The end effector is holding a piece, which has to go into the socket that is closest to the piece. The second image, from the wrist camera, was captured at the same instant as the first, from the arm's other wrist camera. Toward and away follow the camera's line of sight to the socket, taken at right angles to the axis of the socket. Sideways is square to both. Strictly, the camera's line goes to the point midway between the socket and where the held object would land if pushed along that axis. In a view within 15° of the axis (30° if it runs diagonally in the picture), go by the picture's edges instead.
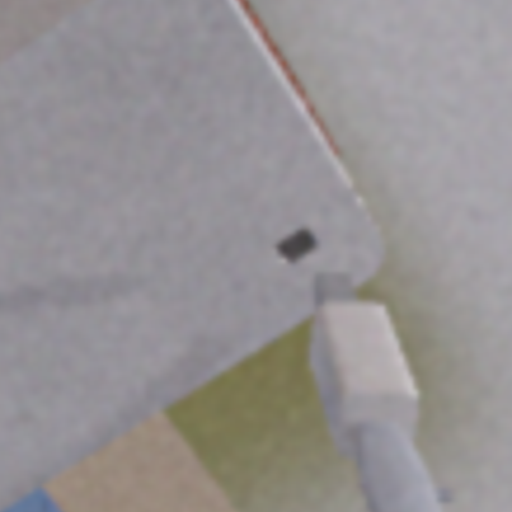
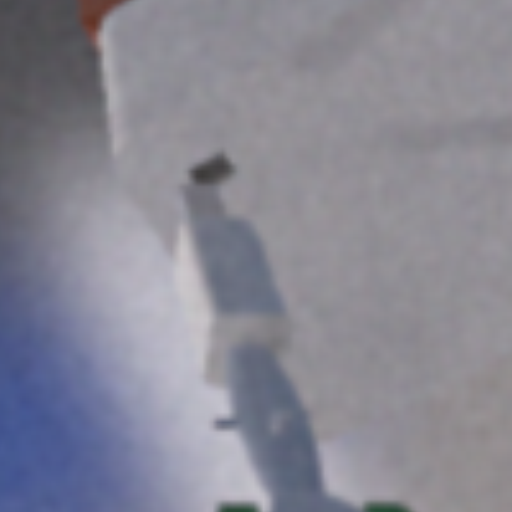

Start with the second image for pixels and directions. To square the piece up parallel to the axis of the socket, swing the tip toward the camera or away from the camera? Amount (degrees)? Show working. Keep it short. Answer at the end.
Tip at (196, 195)
50 mm back along its center line: (285, 465)
If it were straight, that would be at (250, 479)
The difference has a component of 7.2 px toward the camera
At about 10.12 px/mm, that's 7.2 / 10.12 = 0.7 mm
Its rear end leans asin(0.7 / 50) = 1° that way, so its tip points away from the camera
Answer: toward, 1 deg

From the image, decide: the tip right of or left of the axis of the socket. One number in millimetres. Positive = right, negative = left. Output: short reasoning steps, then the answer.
Tip at (196, 195), socket at (212, 173)
Gap along the axis ≈ 7.6 mm
Pushed straight in, it lands at (190, 162)
Its miss has a component of 20.0 px left
Scale that way ≈ 9.77 px/mm
Offset = 20.0 / 9.77 = 2.0 mm
Answer: -2.0

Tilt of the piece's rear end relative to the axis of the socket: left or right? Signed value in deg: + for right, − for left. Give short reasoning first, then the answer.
Tip at (196, 195)
50 mm back along its center line: (285, 465)
If it were straight, that would be at (250, 479)
The difference has a component of 37.4 px right
At about 12.7 px/mm, that's 37.4 / 12.7 = 2.9 mm
Its rear end leans asin(2.9 / 50) = 3° that way, so its tip points left
Answer: 3

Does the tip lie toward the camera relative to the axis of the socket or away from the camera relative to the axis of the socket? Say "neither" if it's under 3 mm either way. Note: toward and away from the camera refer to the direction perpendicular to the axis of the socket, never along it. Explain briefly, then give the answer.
The second image: tip at (196, 195), socket at (212, 173)
The first image: tip at (329, 282), socket at (296, 247)
Let g be the gap along the axis, d the offset away from the second image's camera, and s the offset to the right in the second image
s ≈ -2.0 mm
In the second image it looks 1.9 mm out along the axis: 0.46 g + 0.89 d + 0.01 s = 1.9
In the first image it looks 5.2 mm out along the axis: 0.43 g - 0.88 d - 0.18 s = 5.2
Solving: g = 7.6 mm, d = -1.8 mm
Answer: neither

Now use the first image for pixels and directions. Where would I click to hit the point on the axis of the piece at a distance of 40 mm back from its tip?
(391, 471)

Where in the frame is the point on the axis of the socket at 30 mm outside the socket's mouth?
(351, 364)

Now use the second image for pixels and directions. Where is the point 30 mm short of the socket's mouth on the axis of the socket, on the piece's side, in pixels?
(242, 319)

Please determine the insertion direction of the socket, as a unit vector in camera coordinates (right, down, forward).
[0.06, -0.57, 0.82]

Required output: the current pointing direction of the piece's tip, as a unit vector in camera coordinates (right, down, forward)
[0.00, -0.54, 0.84]

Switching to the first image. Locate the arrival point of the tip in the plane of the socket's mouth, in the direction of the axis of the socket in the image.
(316, 255)

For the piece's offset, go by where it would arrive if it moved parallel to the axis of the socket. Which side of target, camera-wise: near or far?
Far.

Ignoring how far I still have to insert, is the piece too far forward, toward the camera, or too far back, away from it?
It's too far back.
